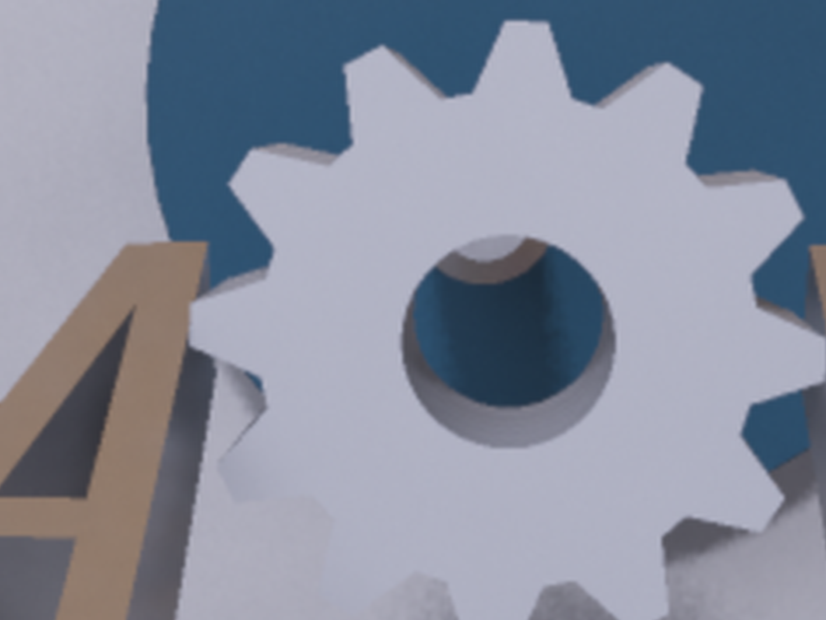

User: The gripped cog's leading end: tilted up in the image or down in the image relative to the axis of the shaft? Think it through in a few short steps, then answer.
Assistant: Leading end at x=508, y=313
10 mm back along its center line: x=508, y=328
If it were straight, that would be at x=513, y=337
The difference has a component of 8.6 px up in the image
At about 18.08 px/mm, that's 8.6 / 18.08 = 0.5 mm
Its back end leans asin(0.5 / 10) = 3° that way, so its leading end points down in the image
=> down

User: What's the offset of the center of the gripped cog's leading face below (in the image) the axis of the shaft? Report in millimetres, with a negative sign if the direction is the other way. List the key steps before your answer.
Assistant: Leading end at x=508, y=313, shaft at x=484, y=213
Gap along the axis ≈ 37.9 mm
Pushed straight on, it lands at x=494, y=246
Its miss has a component of 32.6 px down in the image
Scale that way ≈ 13.67 px/mm
Offset = 32.6 / 13.67 = 2.4 mm
=> 2.4

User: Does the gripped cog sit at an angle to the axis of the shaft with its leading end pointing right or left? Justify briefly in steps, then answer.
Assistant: Leading end at x=508, y=313
10 mm back along its center line: x=508, y=328
If it were straight, that would be at x=513, y=337
The difference has a component of 5.1 px left
At about 18.24 px/mm, that's 5.1 / 18.24 = 0.3 mm
Its back end leans asin(0.3 / 10) = 2° that way, so its leading end points right
=> right

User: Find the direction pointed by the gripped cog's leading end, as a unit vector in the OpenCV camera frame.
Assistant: [-0.01, -0.10, 1.00]
